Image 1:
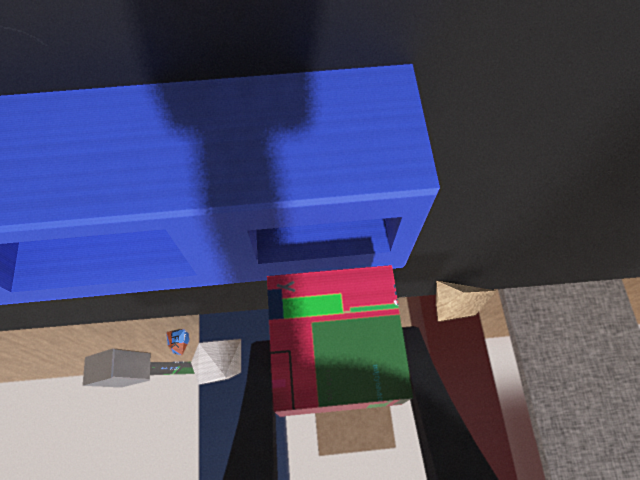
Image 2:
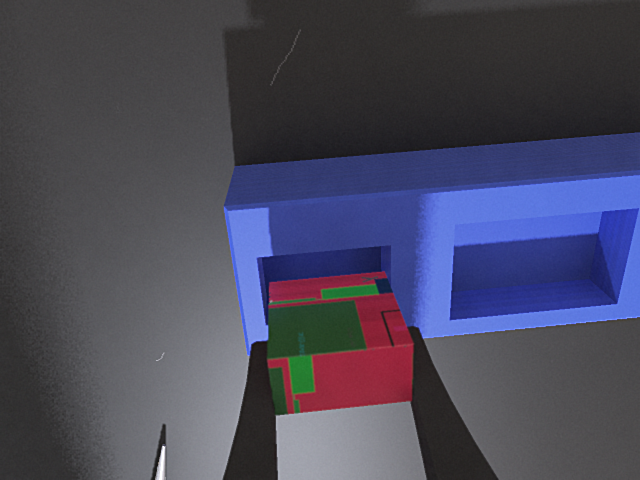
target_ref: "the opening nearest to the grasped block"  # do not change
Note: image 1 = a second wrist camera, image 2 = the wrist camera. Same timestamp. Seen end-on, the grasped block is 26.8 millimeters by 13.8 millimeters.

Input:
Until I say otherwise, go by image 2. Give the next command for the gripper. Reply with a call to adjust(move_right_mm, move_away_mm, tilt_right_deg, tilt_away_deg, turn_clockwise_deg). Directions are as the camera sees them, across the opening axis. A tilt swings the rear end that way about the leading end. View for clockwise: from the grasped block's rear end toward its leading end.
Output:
adjust(0.0, 1.2, 0, 0, 0)
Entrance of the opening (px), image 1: (324, 242)
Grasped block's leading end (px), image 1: (329, 280)
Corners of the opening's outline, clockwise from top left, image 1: (246, 230), (402, 216), (390, 252), (257, 264)
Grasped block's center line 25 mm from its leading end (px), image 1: (341, 395)
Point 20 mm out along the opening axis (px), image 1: (334, 327)
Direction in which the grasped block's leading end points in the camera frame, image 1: [-0.09, -0.91, 0.40]
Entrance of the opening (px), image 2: (326, 286)
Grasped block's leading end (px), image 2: (328, 301)
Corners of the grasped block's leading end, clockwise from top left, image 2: (269, 282), (384, 271), (385, 320), (275, 331)
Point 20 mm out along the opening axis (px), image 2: (334, 333)
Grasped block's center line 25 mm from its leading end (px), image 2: (341, 372)
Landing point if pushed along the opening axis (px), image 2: (325, 282)
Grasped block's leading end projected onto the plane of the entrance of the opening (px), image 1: (325, 244)
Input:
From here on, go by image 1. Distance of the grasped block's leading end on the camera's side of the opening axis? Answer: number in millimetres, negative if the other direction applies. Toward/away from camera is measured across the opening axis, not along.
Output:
-1.2
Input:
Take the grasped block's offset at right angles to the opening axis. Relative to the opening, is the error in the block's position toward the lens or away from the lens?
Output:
Away from the lens
